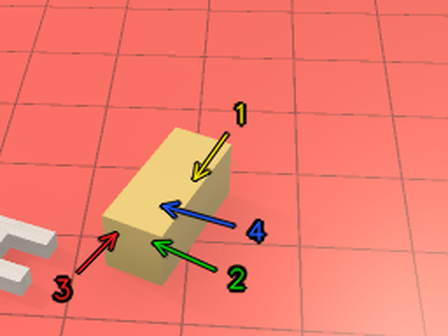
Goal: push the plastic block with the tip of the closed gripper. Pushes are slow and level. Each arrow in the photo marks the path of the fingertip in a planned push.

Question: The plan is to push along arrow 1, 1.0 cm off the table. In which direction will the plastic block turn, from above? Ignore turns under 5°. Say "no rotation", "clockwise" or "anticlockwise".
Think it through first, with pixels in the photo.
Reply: The push goes from (226, 134) to (194, 179).
In the photo, it goes mostly down.
The center of mass is at (169, 204). Projected to the push's height, it's at (169, 213).
The push's line passes through the center of mass.
Pushing down, through the center of mass, slides it with almost no turn.
Answer: no rotation
